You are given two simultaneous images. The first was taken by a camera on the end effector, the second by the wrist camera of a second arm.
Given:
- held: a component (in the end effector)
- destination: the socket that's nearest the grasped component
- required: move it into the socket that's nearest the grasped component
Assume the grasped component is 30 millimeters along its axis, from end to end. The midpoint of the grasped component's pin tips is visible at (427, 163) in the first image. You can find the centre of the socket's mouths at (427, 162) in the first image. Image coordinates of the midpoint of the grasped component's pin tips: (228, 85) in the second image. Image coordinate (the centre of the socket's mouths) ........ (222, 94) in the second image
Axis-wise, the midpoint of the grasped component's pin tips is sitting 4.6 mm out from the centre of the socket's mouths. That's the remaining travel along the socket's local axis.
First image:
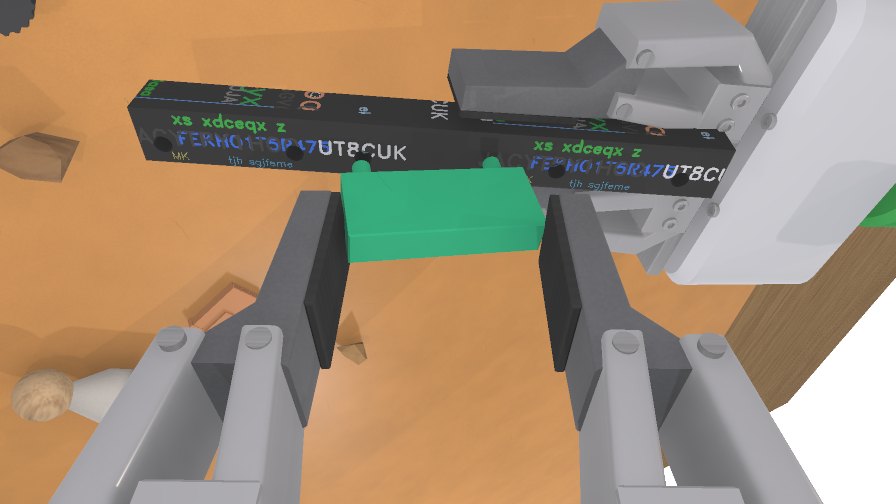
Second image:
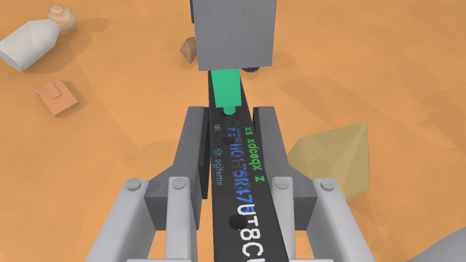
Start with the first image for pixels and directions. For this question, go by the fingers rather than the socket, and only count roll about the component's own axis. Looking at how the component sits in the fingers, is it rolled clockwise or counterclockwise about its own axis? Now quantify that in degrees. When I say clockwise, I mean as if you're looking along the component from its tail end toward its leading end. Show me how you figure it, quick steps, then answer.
Across its leading end, its midline runs from (352, 166) to (497, 161)
Square in the fingers, that would run from (352, 173) to (499, 154)
So it's rolled about 7° clockwise
Final answer: clockwise, 7°
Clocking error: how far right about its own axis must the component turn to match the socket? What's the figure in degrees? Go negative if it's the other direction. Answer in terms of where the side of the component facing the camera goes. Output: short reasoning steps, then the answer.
Across its leading end, its midline runs from (352, 166) to (497, 161)
Matched to the socket, that would run from (352, 169) to (498, 158)
So it's rolled about 3° right
Final answer: -3
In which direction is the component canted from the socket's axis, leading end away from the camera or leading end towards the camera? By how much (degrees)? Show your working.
Leading end at (427, 163)
20 mm back along its center line: (441, 215)
If it were straight, that would be at (424, 211)
The difference has a component of 4.2 px away from the camera
At about 3.06 px/mm, that's 4.2 / 3.06 = 1.4 mm
Its tail end leans asin(1.4 / 20) = 4° that way, so its leading end points towards the camera
Final answer: towards, 4°
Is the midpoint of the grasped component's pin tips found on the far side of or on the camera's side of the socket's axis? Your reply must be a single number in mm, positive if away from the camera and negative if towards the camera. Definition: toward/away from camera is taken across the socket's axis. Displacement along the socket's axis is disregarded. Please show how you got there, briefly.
The first image: leading end at (427, 163), socket at (427, 162)
The second image: leading end at (228, 85), socket at (222, 94)
Let g be the gap along the axis, d the offset away from the first image's camera, and s the offset to the right in the first image
s ≈ 0.0 mm
In the first image it looks 0.4 mm out along the axis: 0.58 g + 0.82 d = 0.4
In the second image it looks 4.1 mm out along the axis: 0.9 g - 0.02 d - 0.44 s = 4.1
Solving: g = 4.5 mm, d = -2.7 mm
Final answer: -2.7
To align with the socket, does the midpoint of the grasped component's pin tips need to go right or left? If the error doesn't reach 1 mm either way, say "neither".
neither
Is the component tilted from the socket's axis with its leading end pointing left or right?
left
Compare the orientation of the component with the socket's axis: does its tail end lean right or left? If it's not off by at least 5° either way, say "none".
right
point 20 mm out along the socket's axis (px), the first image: (424, 207)
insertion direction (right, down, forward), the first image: [0.01, -0.70, 0.72]
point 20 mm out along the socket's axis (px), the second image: (221, 52)
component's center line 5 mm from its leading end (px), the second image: (227, 76)
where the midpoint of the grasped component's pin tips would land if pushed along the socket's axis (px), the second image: (228, 94)
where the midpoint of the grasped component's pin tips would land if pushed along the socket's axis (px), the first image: (427, 154)
